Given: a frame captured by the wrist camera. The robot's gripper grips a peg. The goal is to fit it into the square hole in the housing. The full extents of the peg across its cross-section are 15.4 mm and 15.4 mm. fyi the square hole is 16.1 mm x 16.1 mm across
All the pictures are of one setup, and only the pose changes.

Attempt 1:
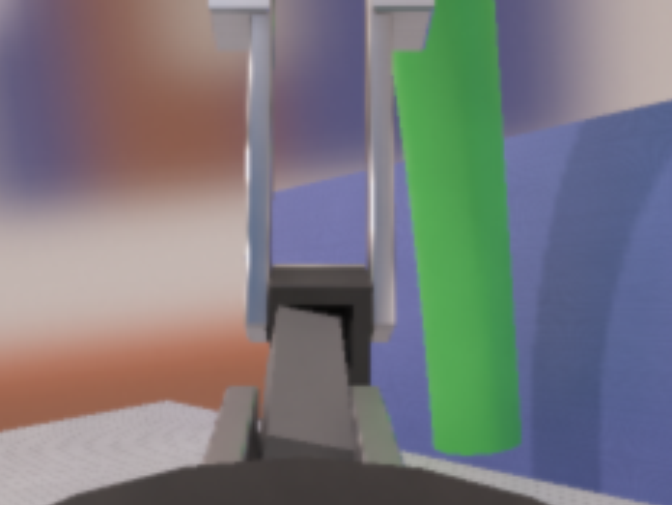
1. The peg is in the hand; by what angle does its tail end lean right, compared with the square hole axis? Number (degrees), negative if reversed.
0

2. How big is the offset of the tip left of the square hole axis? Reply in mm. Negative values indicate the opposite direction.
4.4

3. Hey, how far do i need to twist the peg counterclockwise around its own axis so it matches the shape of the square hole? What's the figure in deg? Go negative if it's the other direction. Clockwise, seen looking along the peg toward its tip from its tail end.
11

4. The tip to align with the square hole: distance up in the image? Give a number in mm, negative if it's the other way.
0.3

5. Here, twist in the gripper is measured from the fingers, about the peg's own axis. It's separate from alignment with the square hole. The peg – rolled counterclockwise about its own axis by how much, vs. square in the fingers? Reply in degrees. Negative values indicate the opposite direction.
-11

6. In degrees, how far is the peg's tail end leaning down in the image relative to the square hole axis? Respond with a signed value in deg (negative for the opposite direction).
6
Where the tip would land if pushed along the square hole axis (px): [302, 338]

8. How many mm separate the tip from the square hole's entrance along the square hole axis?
Unclear from nearly end-on: roughly 0 to 10 mm. A look from the side would help.

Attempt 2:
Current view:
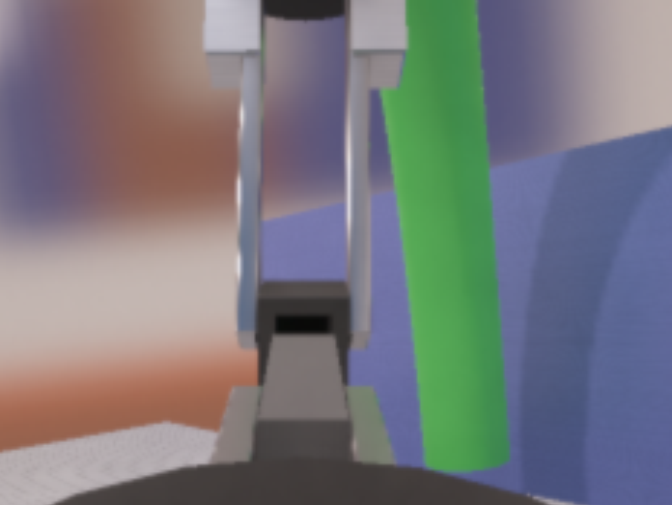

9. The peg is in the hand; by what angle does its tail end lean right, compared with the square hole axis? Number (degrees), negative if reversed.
0

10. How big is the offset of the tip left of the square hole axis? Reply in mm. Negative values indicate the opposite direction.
0.0

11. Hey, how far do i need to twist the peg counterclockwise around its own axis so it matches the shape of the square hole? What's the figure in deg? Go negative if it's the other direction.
0

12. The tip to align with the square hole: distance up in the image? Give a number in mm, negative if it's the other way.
0.0

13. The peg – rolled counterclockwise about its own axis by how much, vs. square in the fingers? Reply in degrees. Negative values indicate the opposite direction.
0

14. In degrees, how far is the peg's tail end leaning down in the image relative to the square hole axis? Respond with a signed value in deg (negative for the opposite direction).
0
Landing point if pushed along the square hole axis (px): [303, 343]

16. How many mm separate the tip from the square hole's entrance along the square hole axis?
Unclear from nearly end-on: roughly 9 to 36 mm. A look from the side would help.

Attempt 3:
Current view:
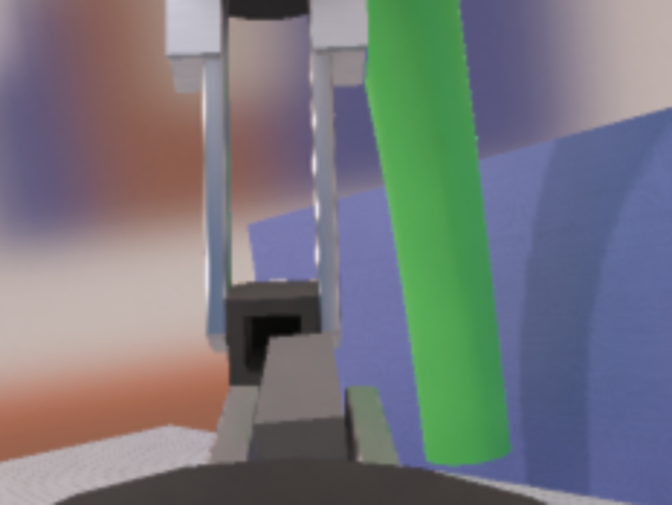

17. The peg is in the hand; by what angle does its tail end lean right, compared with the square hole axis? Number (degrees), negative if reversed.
0

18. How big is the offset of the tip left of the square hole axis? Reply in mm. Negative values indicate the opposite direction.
-8.6

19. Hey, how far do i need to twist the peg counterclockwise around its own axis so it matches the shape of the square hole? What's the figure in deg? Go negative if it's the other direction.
-3

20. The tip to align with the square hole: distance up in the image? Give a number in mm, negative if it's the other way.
-0.2

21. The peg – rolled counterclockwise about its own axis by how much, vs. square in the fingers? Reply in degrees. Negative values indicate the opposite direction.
6

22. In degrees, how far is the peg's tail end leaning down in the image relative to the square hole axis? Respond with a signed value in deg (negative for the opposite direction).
0
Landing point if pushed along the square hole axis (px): [303, 343]

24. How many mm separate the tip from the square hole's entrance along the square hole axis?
Unclear from nearly end-on: roughly 8 to 35 mm. A look from the side would help.

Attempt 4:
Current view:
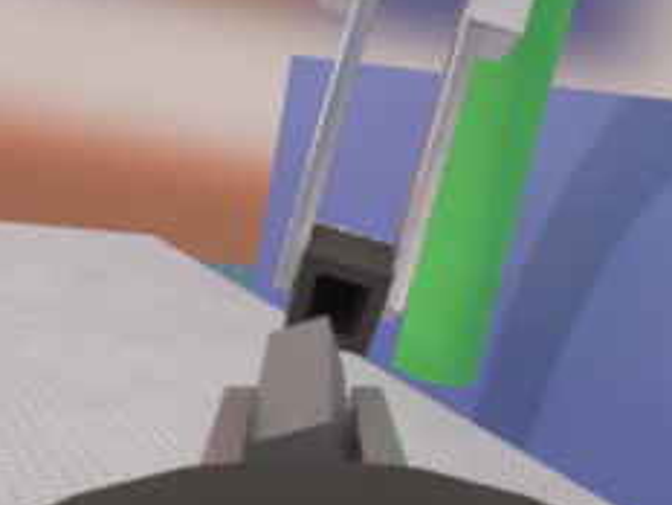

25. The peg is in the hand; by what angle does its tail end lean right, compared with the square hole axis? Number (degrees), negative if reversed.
2

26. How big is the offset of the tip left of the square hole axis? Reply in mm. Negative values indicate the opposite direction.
6.8

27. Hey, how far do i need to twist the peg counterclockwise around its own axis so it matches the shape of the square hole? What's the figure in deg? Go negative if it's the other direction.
-34

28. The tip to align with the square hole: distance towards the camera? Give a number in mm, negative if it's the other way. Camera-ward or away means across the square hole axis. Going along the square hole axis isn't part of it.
-0.7

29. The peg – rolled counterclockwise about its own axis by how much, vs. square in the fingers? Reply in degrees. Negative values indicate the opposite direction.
17

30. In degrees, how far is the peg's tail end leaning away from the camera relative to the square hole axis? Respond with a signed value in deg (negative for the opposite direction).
-7
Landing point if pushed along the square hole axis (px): [313, 301]

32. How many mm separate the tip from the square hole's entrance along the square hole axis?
Unclear at this size: roughly 19 to 47 mm. A closer look would settle it.

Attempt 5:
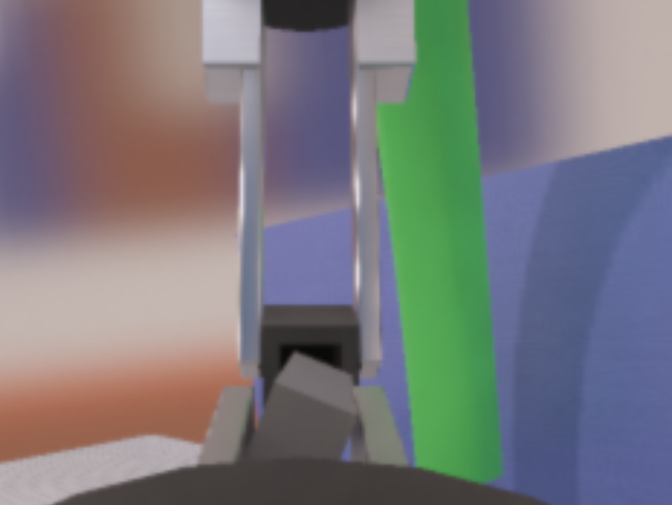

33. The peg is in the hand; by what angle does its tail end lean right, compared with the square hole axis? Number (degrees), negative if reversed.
-3

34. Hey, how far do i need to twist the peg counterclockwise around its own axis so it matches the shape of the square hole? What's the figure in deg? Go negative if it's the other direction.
22

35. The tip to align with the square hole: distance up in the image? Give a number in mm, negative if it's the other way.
2.0

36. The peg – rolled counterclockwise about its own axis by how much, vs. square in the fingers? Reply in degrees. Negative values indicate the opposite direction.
-22

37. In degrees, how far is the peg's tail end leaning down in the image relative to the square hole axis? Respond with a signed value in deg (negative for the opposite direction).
-8
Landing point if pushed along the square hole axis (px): [310, 380]

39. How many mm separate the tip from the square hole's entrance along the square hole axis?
Unclear from nearly end-on: roughly 0 to 19 mm. A look from the side would help.

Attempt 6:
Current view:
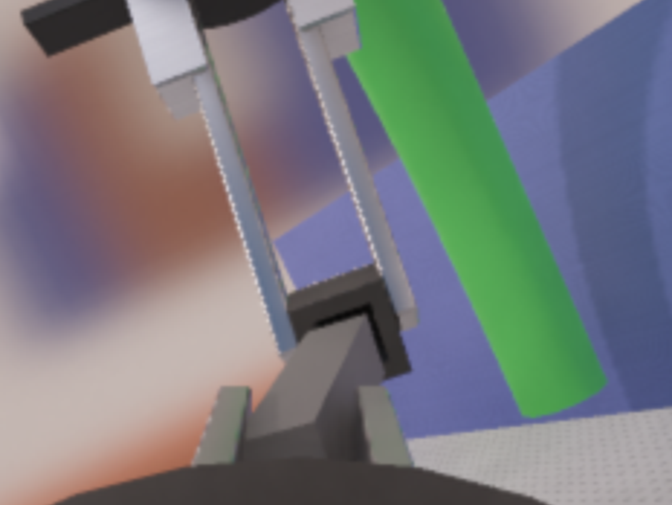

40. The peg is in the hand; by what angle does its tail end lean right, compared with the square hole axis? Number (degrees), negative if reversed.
-10

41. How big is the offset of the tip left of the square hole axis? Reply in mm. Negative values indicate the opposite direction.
1.6

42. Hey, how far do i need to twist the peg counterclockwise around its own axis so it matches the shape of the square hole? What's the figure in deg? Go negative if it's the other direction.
0

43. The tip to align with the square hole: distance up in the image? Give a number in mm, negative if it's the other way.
0.5

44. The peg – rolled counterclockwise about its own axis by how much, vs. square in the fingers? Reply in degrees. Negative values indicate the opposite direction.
20

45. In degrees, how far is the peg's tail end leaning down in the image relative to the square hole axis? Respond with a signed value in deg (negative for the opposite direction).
4
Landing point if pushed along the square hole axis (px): [344, 343]

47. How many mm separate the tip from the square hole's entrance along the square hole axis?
Unclear from nearly end-on: roughly 0 to 17 mm. A look from the side would help.

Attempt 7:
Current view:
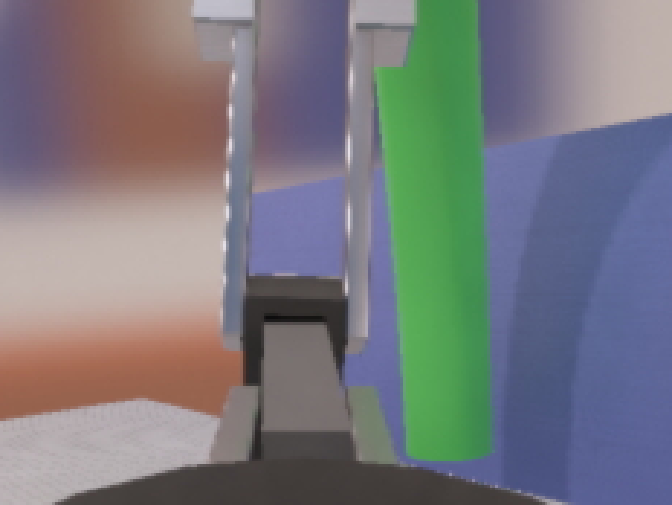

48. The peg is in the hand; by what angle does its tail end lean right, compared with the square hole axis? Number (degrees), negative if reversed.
1

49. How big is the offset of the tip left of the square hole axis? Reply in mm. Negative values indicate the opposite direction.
0.0

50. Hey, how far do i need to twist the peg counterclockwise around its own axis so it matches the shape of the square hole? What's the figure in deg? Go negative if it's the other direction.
-2

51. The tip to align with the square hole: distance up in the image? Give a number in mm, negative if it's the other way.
0.2

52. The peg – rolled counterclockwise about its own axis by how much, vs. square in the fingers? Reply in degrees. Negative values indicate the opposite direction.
0

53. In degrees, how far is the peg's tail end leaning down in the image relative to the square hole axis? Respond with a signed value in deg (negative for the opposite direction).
2
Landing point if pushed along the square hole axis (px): [294, 348]

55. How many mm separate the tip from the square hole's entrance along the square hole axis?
Unclear from nearly end-on: roughly 0 to 12 mm. A look from the side would help.

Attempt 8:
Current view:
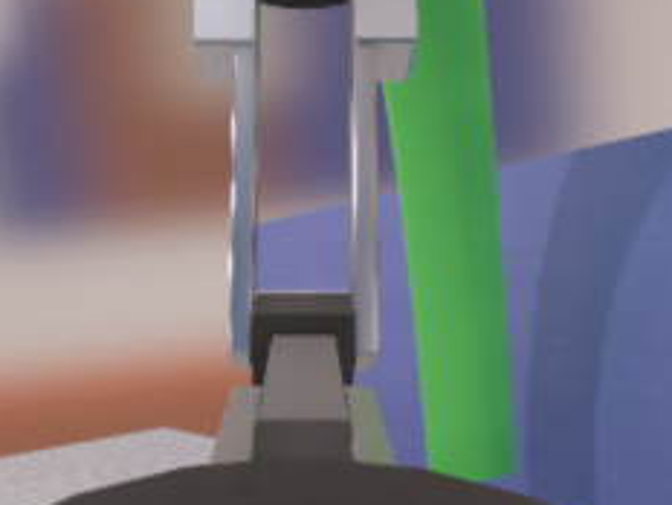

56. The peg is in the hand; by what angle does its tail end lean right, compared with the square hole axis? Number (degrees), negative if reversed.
0

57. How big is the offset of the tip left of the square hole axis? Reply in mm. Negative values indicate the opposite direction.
-0.1

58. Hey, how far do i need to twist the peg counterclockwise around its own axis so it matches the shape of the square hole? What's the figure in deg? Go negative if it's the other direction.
0

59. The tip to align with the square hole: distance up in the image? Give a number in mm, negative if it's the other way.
0.0

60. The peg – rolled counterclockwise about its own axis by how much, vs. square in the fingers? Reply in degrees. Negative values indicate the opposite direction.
0

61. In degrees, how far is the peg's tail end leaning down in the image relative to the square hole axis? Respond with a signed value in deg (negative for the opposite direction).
0
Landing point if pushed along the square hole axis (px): [303, 363]

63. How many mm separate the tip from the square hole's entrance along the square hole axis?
Unclear from nearly end-on: roughly 0 to 8 mm. A look from the side would help.
